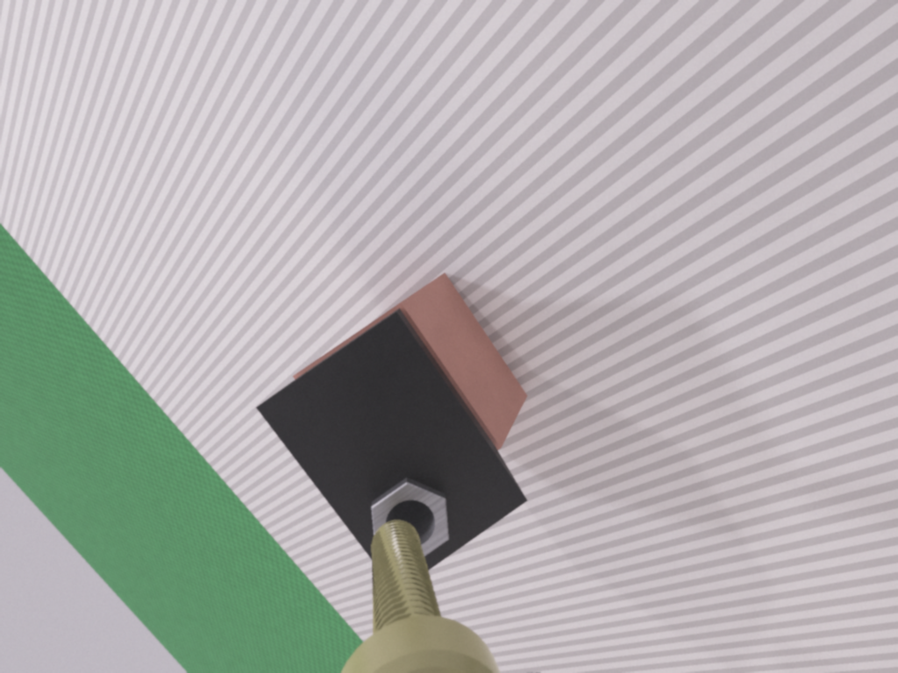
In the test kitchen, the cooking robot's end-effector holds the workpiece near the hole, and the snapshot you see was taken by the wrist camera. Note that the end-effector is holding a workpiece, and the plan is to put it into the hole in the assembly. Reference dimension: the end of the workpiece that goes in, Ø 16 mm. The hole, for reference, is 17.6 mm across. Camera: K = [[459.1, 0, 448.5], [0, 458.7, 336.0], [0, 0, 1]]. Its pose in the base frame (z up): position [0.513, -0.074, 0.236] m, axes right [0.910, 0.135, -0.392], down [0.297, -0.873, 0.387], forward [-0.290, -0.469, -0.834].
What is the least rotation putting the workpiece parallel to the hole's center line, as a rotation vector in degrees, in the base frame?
[7, -4, -2]
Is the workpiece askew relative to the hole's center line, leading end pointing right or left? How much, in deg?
Left, 4.7°
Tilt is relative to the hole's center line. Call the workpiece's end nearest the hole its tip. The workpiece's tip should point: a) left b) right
b
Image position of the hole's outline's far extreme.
x=409, y=547
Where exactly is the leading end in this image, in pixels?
x=395, y=543
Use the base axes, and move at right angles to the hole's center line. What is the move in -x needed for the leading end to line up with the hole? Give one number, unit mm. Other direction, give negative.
-4.3
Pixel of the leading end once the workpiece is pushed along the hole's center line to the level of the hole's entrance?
x=396, y=524
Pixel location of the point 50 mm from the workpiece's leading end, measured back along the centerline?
x=409, y=635
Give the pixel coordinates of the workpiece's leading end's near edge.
x=395, y=520
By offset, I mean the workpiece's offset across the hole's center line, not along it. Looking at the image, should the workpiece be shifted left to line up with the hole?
No
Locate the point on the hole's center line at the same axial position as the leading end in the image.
x=410, y=542
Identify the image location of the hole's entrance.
x=410, y=523
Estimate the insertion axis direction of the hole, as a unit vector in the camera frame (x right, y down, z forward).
[-0.09, -0.08, 0.99]
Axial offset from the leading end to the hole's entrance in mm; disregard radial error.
12.5 mm
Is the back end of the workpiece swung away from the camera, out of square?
No
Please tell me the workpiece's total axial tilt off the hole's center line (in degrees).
8.4°
